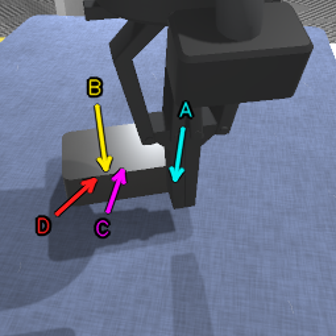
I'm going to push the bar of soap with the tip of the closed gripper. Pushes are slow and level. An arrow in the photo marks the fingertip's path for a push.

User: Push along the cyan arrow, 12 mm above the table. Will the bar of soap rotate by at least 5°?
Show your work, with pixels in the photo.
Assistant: The push goes from (183, 128) to (175, 179).
In the photo, it goes mostly down.
The center of mass is at (122, 160).
The push's line passes right of the center of mass.
Pushing down, right of the center of mass, turns it clockwise.
Answer: Yes
